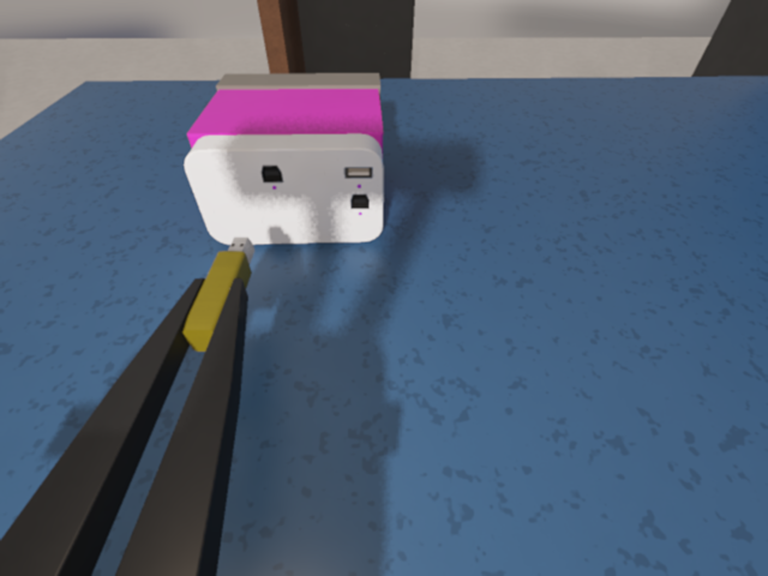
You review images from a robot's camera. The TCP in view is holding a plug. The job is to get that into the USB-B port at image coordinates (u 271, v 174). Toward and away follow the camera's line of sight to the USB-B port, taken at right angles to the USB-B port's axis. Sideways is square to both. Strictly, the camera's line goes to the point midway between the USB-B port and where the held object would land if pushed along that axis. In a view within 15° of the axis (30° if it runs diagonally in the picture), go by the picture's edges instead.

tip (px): (243,243)
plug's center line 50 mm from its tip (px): (203,339)
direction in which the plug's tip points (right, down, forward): [0.00, -0.71, 0.71]
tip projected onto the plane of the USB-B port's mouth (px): (258,198)
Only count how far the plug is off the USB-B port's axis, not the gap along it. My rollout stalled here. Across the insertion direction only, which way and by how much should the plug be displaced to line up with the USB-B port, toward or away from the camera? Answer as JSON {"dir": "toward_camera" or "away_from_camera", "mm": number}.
{"dir": "toward_camera", "mm": 15.2}
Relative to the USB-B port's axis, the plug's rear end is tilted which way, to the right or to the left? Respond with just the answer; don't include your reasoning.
left
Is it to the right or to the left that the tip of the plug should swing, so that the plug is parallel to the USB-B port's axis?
left
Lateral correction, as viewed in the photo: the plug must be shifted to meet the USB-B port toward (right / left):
Right
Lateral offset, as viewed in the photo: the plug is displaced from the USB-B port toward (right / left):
Left
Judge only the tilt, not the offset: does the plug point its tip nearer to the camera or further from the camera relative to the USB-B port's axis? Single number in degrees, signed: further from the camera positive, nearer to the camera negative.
-1
